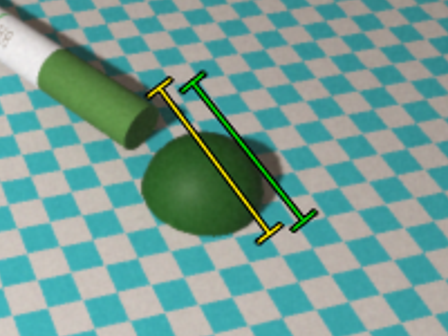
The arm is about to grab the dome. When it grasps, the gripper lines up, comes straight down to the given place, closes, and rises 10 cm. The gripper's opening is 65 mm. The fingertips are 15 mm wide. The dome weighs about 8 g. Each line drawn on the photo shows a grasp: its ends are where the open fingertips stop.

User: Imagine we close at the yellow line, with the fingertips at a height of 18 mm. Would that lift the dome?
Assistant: No.
